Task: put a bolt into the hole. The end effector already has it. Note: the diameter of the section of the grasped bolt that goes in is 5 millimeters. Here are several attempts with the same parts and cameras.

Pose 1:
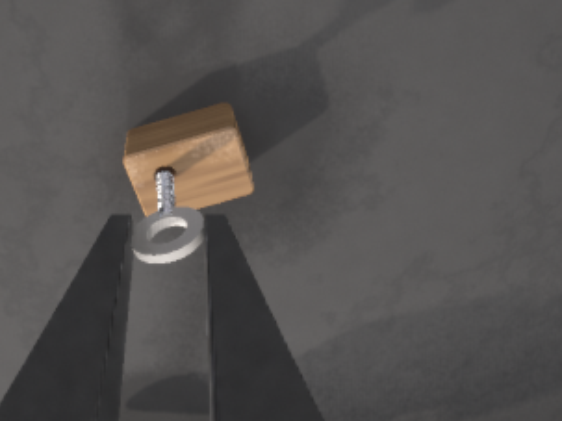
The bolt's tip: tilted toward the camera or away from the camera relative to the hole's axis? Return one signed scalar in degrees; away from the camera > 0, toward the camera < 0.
0
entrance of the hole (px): [165, 175]
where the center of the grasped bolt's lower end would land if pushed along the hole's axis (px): [165, 175]

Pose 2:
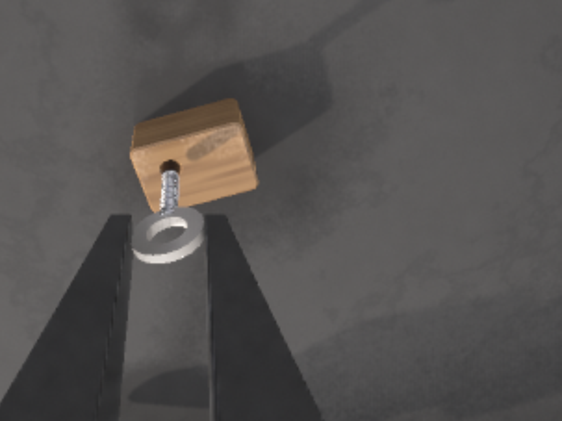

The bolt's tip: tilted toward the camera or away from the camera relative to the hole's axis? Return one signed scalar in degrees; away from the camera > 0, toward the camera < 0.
0
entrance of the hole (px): [170, 169]
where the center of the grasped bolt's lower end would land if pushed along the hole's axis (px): [170, 169]
